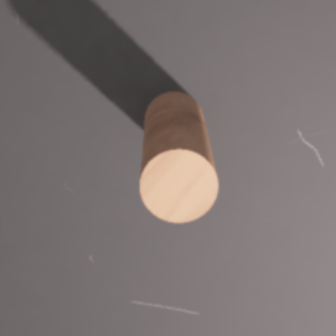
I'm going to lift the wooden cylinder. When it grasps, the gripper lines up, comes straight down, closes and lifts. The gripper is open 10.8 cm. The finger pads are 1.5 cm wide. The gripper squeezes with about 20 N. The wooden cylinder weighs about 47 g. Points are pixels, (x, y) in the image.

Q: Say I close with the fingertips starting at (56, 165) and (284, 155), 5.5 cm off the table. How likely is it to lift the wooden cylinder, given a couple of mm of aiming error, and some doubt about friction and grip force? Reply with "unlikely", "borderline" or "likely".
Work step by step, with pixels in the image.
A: Way in: clear.
The fingers overlap it by 4.1 cm from their tips.
Width at the pads: 3.2 cm
Once gripped, the pads press on it head-on.
Weight: about 47 g
Center of mass: (176, 148), 0.4 cm horizontally from the middle of where it's gripped
The pads can hold that.
Answer: likely
